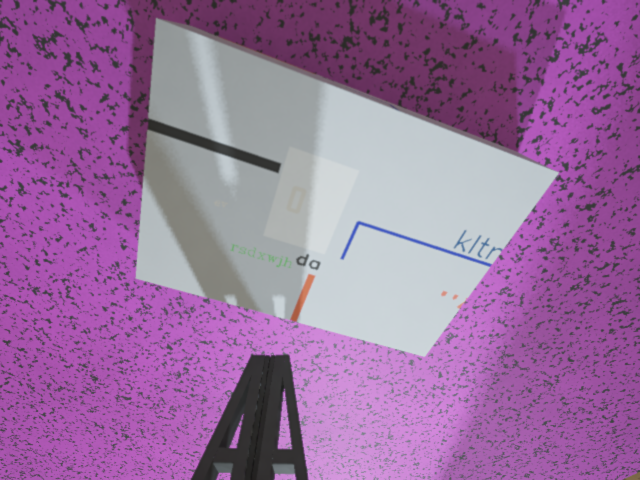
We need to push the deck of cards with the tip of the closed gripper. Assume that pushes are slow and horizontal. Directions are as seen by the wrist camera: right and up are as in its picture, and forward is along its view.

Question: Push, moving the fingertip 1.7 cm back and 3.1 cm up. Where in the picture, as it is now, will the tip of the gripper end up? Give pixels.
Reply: (261, 271)

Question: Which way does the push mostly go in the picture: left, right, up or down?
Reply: up

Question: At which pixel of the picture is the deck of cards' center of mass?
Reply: (325, 216)

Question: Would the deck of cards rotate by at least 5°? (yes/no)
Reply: yes

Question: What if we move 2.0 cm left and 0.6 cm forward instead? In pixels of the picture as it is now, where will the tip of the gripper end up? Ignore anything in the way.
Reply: (216, 352)

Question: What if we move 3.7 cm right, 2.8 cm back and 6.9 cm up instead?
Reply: (405, 122)
